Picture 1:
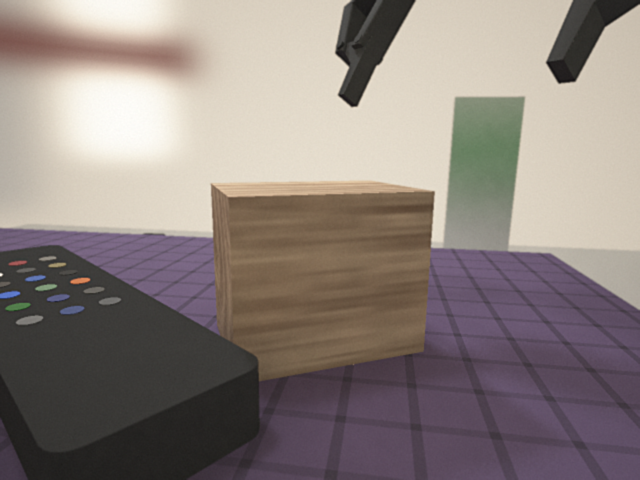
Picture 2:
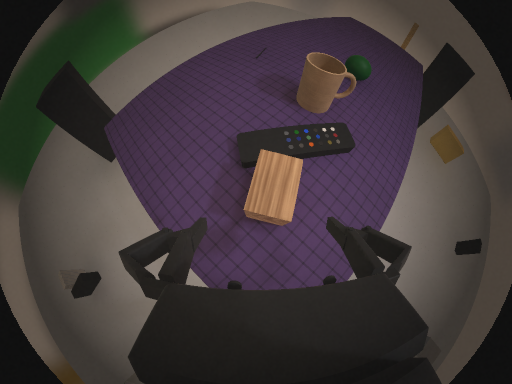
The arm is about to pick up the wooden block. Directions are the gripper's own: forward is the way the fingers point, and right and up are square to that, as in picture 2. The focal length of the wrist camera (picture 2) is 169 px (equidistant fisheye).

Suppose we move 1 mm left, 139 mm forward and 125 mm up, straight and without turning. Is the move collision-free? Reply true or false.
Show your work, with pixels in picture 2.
Path of the gripper's tip: [268, 224] to [262, 103]
Height above the table: 96 mm to 38 mm
Nothing is in the way.
Answer: true

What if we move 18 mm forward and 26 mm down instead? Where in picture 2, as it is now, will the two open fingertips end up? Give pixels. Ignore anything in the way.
[214, 240] and [315, 239]

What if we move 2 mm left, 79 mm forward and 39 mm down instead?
[224, 225] and [297, 224]

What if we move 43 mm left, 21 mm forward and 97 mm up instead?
[165, 106] and [274, 99]

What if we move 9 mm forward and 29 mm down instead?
[213, 248] and [318, 247]
